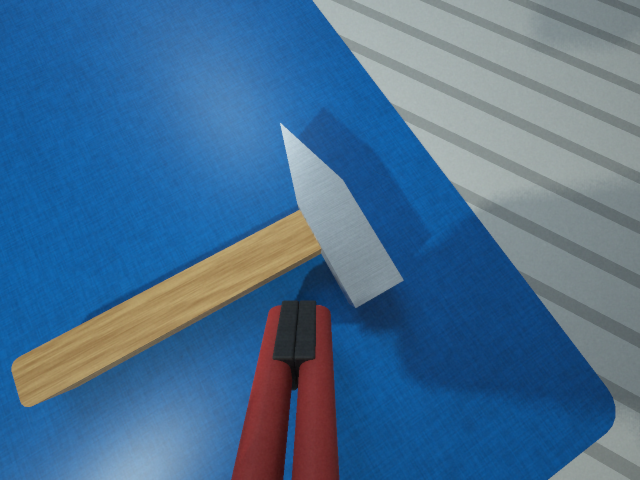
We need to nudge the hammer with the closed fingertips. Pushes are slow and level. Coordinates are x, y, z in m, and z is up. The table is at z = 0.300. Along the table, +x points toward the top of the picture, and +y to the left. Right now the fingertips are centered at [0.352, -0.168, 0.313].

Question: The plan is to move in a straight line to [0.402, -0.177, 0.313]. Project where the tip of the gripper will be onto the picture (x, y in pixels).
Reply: [318, 219]

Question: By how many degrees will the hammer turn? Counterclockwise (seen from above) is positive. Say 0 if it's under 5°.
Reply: -16

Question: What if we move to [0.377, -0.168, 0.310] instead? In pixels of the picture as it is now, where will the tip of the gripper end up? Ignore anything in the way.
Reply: [301, 267]
